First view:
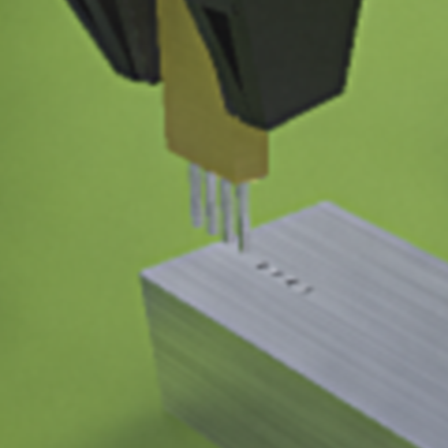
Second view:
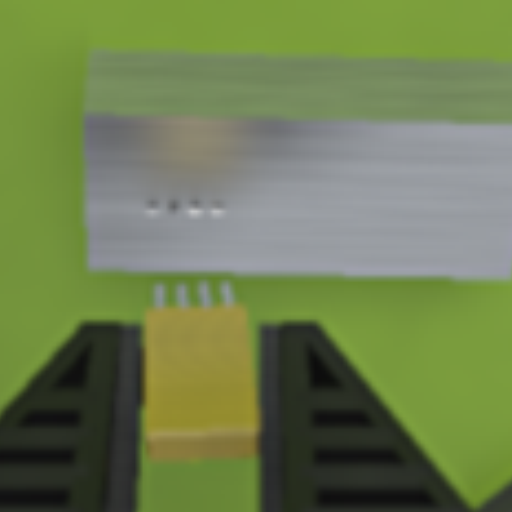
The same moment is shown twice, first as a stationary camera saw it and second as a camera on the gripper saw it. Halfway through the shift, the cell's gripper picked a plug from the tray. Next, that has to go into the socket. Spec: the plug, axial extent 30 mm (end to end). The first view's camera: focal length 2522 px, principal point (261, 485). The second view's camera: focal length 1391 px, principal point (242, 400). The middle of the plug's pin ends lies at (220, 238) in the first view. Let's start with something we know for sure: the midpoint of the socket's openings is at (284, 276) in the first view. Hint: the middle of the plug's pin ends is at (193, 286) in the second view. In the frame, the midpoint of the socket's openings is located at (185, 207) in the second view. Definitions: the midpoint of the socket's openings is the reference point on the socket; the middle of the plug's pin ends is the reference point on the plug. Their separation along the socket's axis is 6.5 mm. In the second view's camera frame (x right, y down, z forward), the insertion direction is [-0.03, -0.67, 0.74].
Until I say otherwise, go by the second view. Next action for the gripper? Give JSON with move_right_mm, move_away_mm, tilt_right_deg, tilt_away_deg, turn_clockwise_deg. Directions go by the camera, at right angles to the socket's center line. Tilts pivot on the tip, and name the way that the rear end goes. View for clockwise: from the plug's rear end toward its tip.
{"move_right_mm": -0.9, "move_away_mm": -6.3, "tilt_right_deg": -2, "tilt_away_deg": 6, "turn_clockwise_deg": 3}
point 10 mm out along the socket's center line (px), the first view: (269, 176)
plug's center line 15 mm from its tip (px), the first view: (212, 76)
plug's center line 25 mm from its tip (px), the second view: (201, 417)
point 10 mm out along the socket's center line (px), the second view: (185, 259)
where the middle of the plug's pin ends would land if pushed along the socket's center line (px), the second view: (193, 252)
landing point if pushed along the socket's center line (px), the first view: (231, 303)
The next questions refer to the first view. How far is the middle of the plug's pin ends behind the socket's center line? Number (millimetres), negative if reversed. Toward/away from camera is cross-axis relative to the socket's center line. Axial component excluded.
-3.9
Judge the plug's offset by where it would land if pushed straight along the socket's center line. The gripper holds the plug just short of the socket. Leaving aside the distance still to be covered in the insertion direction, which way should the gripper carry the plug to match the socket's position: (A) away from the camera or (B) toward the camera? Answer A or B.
A
